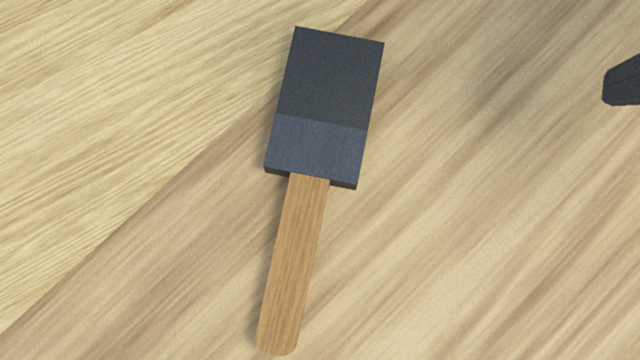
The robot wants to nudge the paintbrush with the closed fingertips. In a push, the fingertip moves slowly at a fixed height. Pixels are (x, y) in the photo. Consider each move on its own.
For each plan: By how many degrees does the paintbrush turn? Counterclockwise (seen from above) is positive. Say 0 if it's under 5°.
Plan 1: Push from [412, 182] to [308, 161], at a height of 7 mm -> 0
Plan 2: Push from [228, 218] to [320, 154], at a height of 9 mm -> 0
